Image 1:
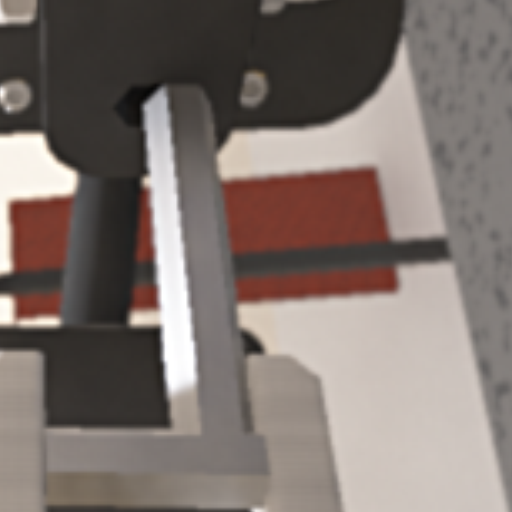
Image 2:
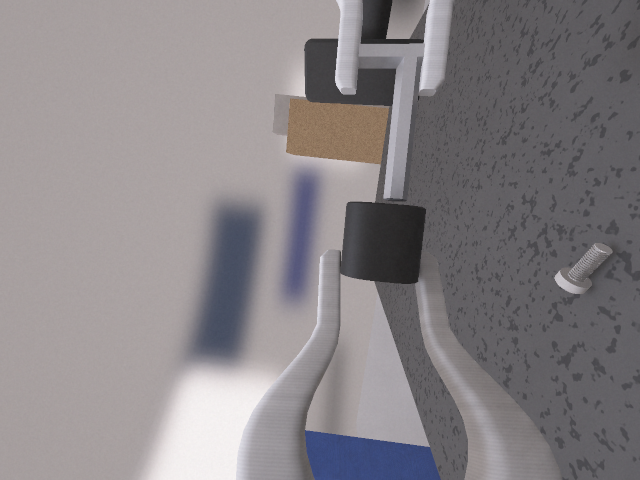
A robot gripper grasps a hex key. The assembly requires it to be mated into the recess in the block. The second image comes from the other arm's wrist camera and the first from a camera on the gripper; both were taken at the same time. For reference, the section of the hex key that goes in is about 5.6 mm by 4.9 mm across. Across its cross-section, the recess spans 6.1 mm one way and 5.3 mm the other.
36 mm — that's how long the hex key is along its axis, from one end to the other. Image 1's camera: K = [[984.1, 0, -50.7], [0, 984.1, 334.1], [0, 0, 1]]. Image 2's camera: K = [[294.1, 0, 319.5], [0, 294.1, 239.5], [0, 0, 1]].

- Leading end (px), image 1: (177, 102)
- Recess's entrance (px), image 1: (147, 106)
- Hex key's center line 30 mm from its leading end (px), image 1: (212, 423)
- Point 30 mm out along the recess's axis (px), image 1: (174, 414)
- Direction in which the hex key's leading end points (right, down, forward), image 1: [0.03, -0.86, 0.50]
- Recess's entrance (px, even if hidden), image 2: (385, 206)
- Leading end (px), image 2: (395, 200)
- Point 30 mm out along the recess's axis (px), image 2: (399, 74)
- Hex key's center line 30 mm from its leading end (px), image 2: (408, 71)
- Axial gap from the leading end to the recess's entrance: 1.6 mm
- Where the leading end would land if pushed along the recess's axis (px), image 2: (394, 207)
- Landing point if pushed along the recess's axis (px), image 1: (175, 88)

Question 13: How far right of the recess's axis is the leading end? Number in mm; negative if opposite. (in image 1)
2.5

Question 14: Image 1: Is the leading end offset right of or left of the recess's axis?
Right

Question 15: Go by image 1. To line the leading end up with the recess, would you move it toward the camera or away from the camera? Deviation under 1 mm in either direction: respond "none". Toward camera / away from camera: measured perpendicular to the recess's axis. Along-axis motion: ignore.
Away

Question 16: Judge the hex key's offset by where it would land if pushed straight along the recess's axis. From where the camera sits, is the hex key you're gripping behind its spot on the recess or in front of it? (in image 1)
In front

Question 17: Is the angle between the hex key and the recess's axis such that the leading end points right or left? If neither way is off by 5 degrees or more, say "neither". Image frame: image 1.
neither
